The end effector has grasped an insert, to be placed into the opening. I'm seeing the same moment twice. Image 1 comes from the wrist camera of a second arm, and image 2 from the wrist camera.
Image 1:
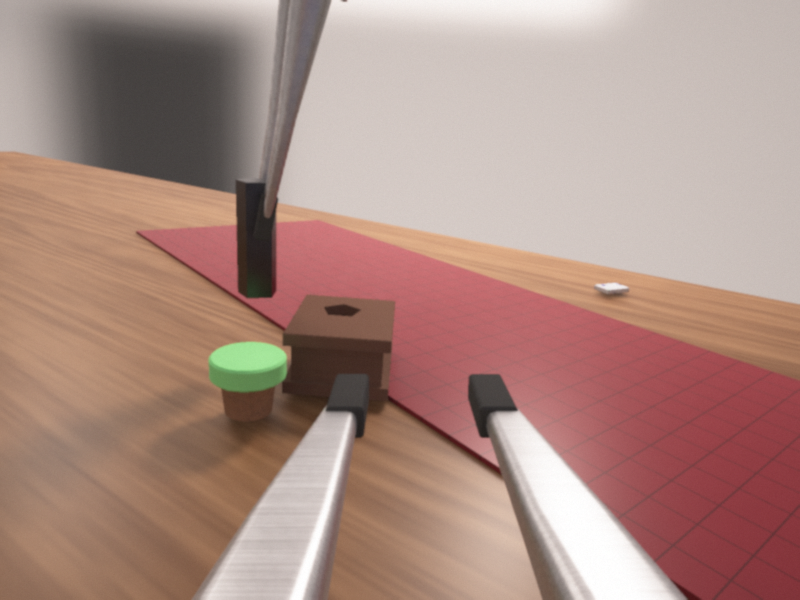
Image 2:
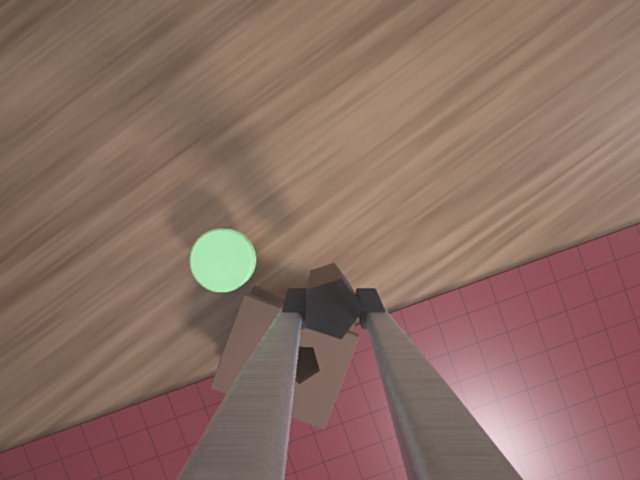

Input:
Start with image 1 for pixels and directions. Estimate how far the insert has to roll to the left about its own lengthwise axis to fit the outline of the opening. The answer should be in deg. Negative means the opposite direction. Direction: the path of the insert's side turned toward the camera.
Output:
20.3
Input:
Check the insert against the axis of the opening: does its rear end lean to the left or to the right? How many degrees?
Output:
0.2° left
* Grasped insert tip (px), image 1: [258, 293]
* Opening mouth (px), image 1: [341, 310]
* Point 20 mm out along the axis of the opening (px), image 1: [343, 273]
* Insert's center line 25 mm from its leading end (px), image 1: [257, 245]
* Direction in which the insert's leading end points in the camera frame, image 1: [-0.07, 0.95, 0.30]
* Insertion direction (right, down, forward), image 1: [-0.07, 0.95, 0.30]
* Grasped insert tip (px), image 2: [327, 283]
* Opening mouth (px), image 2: [300, 363]
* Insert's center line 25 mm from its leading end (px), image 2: [329, 291]
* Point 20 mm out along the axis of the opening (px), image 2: [297, 380]
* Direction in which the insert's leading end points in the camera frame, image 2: [0.00, -0.03, 1.00]
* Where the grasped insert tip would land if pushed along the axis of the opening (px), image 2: [327, 281]
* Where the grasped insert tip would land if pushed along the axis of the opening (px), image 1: [258, 305]
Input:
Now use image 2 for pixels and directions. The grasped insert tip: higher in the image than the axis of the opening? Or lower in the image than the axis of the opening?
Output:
Higher
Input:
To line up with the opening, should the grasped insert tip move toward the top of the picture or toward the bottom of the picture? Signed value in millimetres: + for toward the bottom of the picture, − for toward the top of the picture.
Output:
41.1
